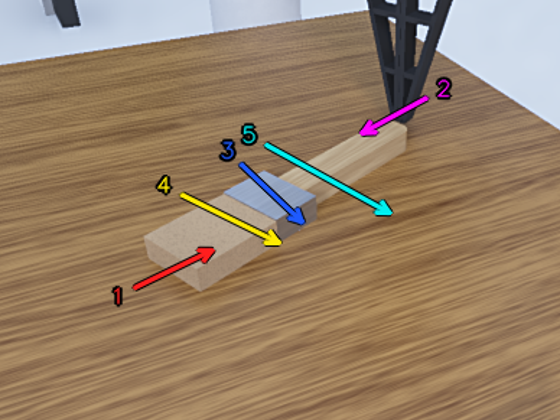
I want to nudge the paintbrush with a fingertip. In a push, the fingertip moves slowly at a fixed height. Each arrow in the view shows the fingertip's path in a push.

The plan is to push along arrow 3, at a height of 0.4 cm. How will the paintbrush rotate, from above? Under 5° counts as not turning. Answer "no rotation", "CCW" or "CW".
CCW
